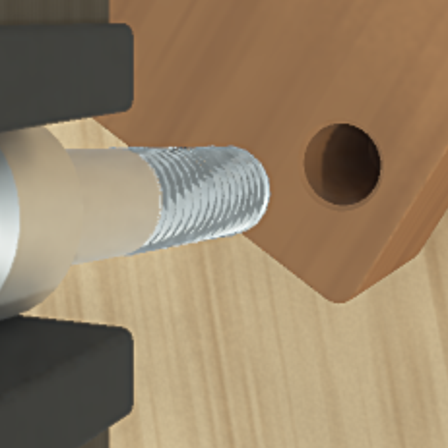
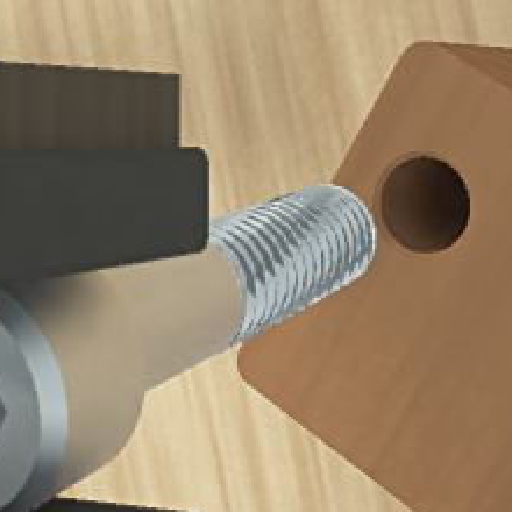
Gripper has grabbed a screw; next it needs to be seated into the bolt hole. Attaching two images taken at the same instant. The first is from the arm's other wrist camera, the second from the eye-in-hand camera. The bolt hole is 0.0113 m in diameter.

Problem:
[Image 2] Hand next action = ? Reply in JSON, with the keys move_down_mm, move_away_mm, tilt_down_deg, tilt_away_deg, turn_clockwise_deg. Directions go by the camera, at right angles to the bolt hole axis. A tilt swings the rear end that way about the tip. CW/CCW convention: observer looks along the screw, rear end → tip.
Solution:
{"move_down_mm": -0.6, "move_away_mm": 2.3, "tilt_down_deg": -5, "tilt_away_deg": -1, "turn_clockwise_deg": 0}
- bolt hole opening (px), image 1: (340, 164)
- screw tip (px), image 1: (231, 190)
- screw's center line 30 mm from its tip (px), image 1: (75, 205)
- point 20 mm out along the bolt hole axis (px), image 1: (281, 182)
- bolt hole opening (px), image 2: (422, 205)
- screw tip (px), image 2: (330, 234)
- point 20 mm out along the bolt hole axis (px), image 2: (346, 224)
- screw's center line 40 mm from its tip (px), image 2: (46, 358)
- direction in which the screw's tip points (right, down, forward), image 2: [0.33, -0.12, 0.93]
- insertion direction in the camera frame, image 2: [0.33, -0.04, 0.94]
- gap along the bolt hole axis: 28 mm
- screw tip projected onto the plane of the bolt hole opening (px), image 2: (441, 205)
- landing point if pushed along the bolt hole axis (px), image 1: (323, 164)
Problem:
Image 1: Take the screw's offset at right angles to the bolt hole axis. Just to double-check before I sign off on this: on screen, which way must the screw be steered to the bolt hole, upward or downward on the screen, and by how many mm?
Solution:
Downward, 1 mm
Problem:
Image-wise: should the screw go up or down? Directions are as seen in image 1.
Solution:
Down
